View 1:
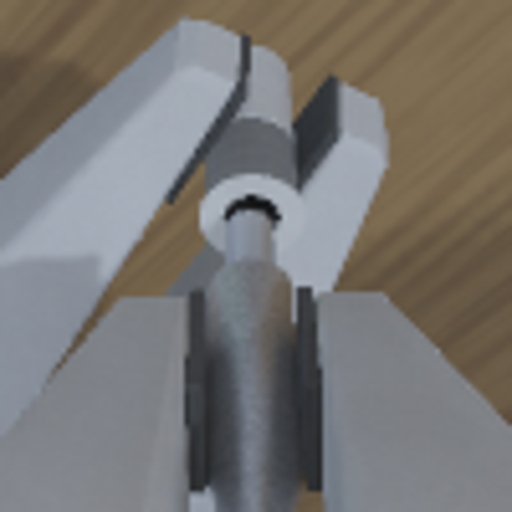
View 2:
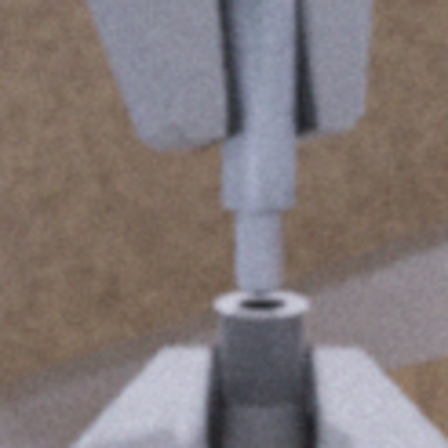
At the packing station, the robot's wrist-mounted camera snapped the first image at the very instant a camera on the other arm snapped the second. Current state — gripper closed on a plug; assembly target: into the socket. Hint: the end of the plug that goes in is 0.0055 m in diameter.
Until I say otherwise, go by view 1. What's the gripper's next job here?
It's lined up and straight, so push it straight in.
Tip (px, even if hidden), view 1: (249, 226)
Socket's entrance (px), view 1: (252, 217)
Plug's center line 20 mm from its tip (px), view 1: (252, 351)
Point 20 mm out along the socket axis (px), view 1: (255, 341)
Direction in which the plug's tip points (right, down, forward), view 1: [-0.02, -0.60, 0.80]
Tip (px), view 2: (259, 291)
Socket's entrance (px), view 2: (262, 304)
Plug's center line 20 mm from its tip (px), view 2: (258, 132)
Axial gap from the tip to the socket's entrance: 1.7 mm
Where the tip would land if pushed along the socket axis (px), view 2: (259, 304)
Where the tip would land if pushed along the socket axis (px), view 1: (249, 216)
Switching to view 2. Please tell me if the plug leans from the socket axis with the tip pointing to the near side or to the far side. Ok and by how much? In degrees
0 degrees
